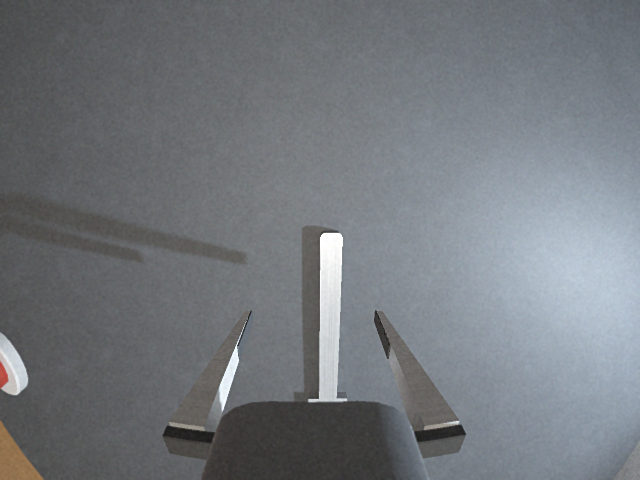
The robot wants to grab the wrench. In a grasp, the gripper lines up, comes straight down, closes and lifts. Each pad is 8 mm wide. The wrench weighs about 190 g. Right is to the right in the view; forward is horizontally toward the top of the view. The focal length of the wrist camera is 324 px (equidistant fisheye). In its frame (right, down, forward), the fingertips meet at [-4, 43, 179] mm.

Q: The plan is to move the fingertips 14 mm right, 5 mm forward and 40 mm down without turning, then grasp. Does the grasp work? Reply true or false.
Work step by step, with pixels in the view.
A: Open fingertips: [283, 281] and [385, 281]
Their height above the table: 13 mm
Way in: clear.
Between the pads: nothing. They close 5 mm short of it.
Answer: false

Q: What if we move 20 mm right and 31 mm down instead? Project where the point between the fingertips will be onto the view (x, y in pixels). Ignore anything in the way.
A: [343, 294]

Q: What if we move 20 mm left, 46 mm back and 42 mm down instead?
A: [286, 345]

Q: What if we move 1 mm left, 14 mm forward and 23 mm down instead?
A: [312, 278]

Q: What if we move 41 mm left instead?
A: [241, 316]

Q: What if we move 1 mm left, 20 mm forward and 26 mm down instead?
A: [311, 267]

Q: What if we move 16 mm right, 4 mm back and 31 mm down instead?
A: [337, 299]

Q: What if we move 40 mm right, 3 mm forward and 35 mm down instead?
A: [373, 287]
